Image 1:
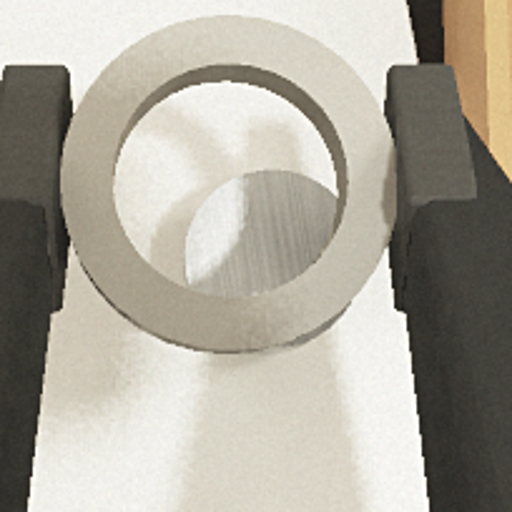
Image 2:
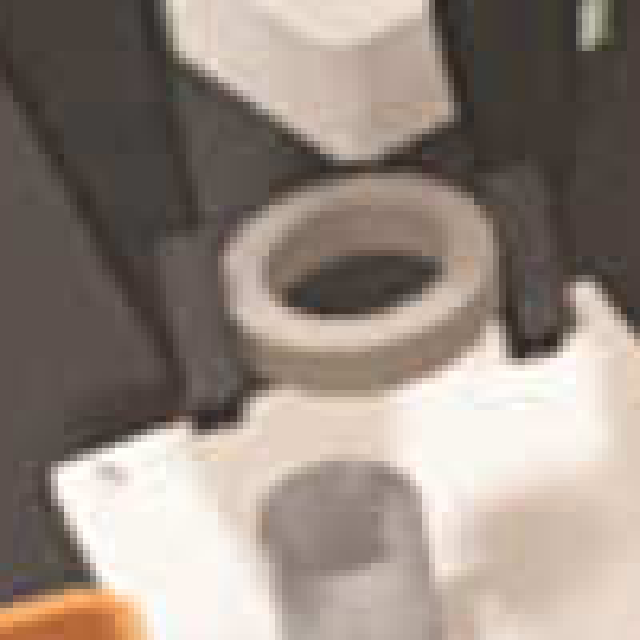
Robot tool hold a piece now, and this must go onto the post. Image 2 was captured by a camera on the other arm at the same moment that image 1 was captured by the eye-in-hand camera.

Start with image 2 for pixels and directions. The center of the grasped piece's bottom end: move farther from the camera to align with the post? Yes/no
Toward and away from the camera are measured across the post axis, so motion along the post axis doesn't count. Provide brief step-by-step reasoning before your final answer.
Lower end at (366, 309), post at (339, 514)
Gap along the axis ≈ 28.5 mm
Pushed straight on, it lands at (397, 516)
Its miss has a component of 11.7 px closer to the camera
Scale that way ≈ 6.17 px/mm
Offset = 11.7 / 6.17 = 1.9 mm
Answer: yes
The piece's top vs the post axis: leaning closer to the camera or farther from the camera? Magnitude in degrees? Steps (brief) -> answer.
If it were straight, the piece would be seen about 52° from end-on
It's seen about 52° from end-on
Its top leans 52 - 52 = 0°
Answer: 0 degrees
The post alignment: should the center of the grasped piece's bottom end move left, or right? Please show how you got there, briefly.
Lower end at (366, 309), post at (339, 514)
Gap along the axis ≈ 28.5 mm
Pushed straight on, it lands at (397, 516)
Its miss has a component of 56.5 px right
Scale that way ≈ 9.24 px/mm
Offset = 56.5 / 9.24 = 6.1 mm
Answer: left
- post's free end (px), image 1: (273, 257)
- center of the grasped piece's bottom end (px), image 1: (225, 191)
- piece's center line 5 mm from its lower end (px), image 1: (229, 181)
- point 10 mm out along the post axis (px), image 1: (279, 246)
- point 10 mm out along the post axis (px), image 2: (327, 445)
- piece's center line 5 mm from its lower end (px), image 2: (358, 270)
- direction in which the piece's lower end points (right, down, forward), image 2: [0.04, 0.66, 0.75]
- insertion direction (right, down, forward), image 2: [0.01, 0.67, 0.74]
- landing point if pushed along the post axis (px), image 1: (218, 232)
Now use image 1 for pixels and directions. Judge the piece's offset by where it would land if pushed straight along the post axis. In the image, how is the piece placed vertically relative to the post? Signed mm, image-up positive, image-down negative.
+2.6 mm
